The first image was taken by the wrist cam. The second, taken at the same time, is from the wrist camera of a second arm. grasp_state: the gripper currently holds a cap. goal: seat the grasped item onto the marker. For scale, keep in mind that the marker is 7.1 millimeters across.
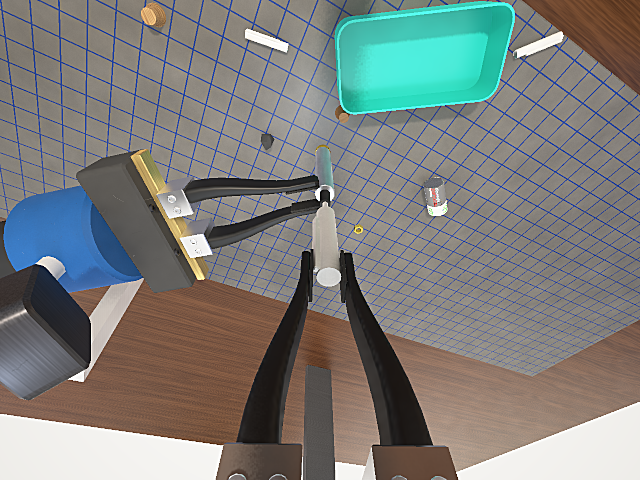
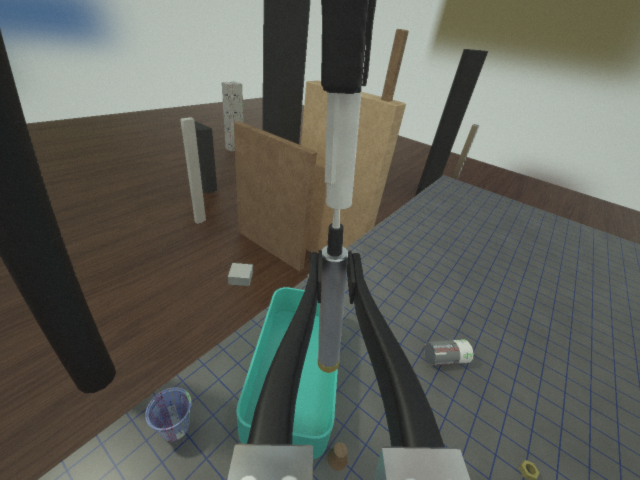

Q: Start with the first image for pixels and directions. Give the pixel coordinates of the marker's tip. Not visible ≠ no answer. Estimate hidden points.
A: (325, 211)
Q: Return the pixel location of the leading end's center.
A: (325, 214)
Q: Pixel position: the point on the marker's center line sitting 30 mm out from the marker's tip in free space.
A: (326, 240)
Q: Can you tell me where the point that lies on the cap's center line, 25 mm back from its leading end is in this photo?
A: (326, 237)
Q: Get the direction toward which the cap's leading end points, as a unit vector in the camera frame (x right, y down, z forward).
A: [-0.01, -0.55, 0.83]
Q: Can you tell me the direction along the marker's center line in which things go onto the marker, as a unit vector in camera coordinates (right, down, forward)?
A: [-0.01, -0.55, 0.83]
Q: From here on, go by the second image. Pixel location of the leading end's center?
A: (338, 203)
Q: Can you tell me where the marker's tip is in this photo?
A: (337, 207)
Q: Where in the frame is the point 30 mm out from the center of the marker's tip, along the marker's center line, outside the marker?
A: (341, 134)
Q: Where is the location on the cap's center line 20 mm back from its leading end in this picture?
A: (341, 156)
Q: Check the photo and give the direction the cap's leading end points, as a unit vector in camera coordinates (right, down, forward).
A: [-0.02, 0.82, 0.57]
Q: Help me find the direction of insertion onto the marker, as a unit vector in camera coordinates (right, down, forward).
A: [-0.02, 0.82, 0.57]
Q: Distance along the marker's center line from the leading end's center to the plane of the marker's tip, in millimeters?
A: 2.0 mm
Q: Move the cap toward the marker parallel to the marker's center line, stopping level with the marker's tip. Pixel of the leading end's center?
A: (338, 207)
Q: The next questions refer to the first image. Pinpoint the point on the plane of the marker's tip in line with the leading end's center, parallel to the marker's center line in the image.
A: (325, 212)
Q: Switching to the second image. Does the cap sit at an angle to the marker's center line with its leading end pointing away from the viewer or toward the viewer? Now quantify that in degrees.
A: toward, 0.2 degrees
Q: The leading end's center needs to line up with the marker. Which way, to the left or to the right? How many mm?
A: left, 0.6 mm
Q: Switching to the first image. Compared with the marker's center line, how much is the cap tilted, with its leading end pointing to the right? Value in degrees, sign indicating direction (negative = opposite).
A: -0.2
